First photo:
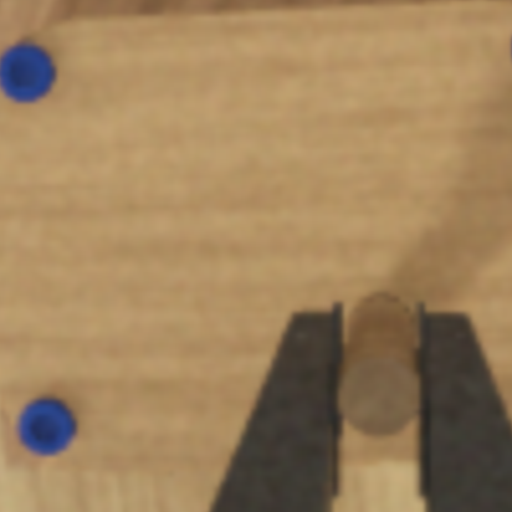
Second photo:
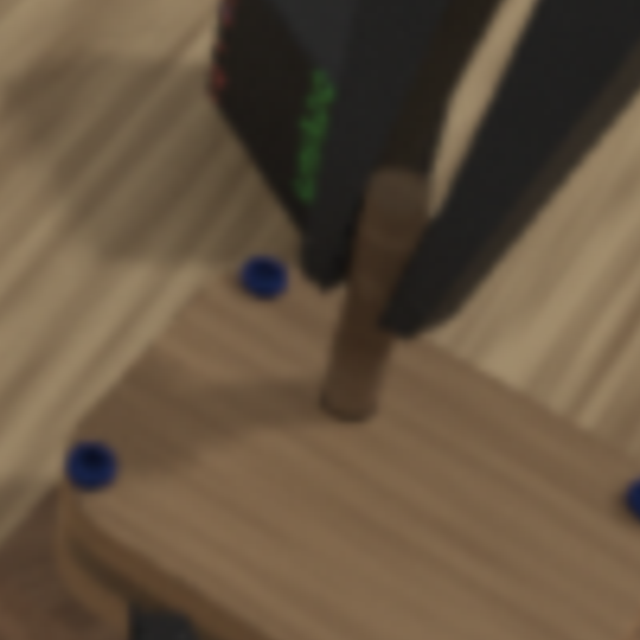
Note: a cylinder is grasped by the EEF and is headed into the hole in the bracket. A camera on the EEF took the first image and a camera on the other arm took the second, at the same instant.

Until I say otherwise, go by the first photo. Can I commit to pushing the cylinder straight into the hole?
Yes. It's lined up and straight, so push it straight in.
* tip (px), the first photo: (380,330)
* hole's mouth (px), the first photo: (380,328)
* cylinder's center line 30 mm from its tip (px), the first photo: (379,385)
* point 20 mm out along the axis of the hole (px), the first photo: (380,363)
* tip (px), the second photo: (350,393)
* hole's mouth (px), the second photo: (348,398)
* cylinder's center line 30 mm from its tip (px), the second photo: (392,224)
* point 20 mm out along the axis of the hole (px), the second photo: (375,289)
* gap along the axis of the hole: 1.0 mm
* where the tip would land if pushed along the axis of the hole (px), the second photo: (349,398)
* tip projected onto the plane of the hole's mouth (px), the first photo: (380,329)

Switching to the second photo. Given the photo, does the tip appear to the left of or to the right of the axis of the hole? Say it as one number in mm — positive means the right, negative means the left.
+0.1
